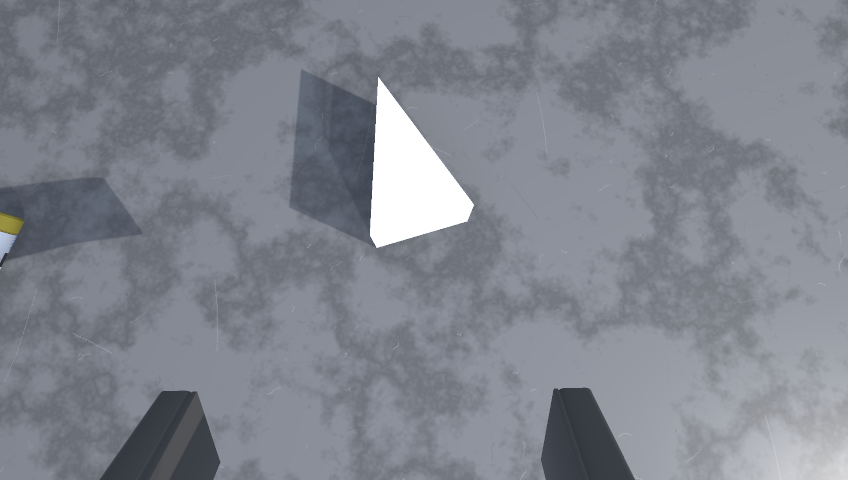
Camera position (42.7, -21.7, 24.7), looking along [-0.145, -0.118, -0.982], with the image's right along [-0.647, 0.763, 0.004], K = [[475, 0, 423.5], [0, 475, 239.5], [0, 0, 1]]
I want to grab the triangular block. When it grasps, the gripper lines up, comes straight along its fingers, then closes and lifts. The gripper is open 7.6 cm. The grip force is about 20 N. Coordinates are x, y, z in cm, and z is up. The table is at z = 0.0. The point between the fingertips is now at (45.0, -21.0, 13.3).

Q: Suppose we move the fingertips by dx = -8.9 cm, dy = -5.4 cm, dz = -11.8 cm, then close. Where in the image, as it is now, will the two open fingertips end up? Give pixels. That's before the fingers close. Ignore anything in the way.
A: (360, 169) and (509, 168)

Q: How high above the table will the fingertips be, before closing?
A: 1.5 cm

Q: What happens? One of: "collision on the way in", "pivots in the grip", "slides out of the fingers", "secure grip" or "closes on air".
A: secure grip

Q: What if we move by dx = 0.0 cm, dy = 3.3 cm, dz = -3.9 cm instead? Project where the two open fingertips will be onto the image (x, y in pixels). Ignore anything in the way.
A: (347, 478) and (601, 476)

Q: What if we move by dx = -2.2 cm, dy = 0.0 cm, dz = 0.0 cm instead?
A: (276, 353) and (603, 350)

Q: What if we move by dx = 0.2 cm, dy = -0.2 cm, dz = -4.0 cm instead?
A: (258, 402) and (504, 400)

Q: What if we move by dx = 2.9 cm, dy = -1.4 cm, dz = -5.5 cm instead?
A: (189, 436) and (416, 434)

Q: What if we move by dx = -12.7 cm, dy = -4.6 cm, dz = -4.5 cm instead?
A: (420, 40) and (626, 40)

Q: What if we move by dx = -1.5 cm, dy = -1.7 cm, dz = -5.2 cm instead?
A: (272, 328) and (494, 327)

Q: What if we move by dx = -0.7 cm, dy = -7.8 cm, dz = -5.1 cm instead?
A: (130, 233) and (346, 231)
